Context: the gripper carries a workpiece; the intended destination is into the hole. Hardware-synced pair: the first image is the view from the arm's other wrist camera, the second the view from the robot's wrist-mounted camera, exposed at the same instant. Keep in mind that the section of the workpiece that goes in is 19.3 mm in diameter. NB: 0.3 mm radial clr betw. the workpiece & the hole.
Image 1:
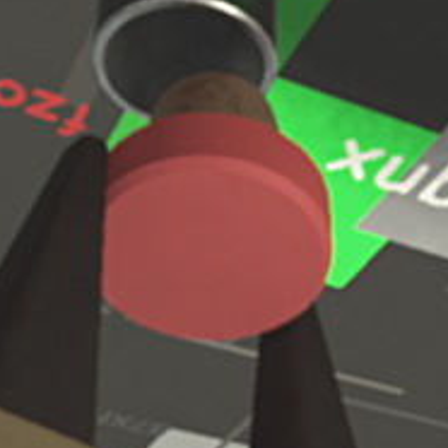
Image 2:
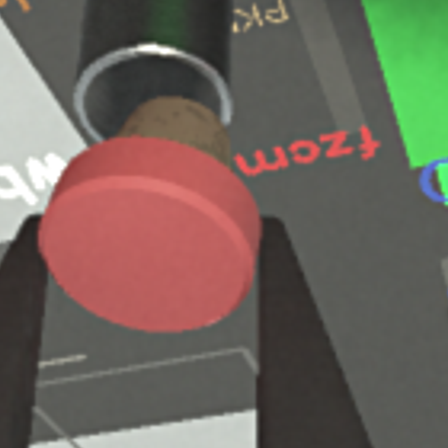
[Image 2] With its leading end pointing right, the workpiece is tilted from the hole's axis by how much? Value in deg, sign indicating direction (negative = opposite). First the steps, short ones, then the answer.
Leading end at (177,140)
20 mm back along its center line: (149,243)
If it were straight, that would be at (172,259)
The difference has a component of 23.8 px left
At about 7.93 px/mm, that's 23.8 / 7.93 = 3.0 mm
Its back end leans asin(3.0 / 20) = 9° that way, so its leading end points right
Answer: 9

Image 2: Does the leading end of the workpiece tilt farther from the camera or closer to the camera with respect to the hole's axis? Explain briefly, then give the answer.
Leading end at (177,140)
20 mm back along its center line: (149,243)
If it were straight, that would be at (172,259)
The difference has a component of 12.2 px closer to the camera
At about 4.7 px/mm, that's 12.2 / 4.7 = 2.6 mm
Its back end leans asin(2.6 / 20) = 7° that way, so its leading end points farther from the camera
Answer: farther

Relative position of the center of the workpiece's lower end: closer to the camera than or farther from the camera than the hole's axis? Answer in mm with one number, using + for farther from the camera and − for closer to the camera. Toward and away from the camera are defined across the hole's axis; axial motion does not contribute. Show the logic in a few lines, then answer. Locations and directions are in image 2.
Image 2: leading end at (177,140), hole at (153,108)
Image 1: leading end at (214,123), hole at (184,68)
Let g be the gap along the axis, d the offset away from image 2's camera, and s the offset to the right in image 2
s ≈ 3.7 mm
In image 2 it looks 4.1 mm out along the axis: 0.72 g + 0.69 d - 0.01 s = 4.1
In image 1 it looks 4.0 mm across the axis (right is positive): -0.7 d + 0.71 s = 4.0
Solving: g = 7.6 mm, d = -2.0 mm
Answer: -2.0

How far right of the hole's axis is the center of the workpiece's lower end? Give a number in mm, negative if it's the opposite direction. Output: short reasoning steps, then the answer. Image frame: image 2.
Leading end at (177,140), hole at (153,108)
Gap along the axis ≈ 7.6 mm
Pushed straight in, it lands at (179,100)
Its miss has a component of 25.8 px right
Scale that way ≈ 7.06 px/mm
Offset = 25.8 / 7.06 = 3.7 mm
Answer: 3.7
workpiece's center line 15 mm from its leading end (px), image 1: (210,206)
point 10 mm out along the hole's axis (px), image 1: (180,130)
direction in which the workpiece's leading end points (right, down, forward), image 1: [0.01, -0.73, 0.68]
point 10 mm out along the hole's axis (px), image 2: (150,162)
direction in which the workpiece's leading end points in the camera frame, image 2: [0.15, -0.76, 0.63]
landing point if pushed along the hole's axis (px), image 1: (216,76)
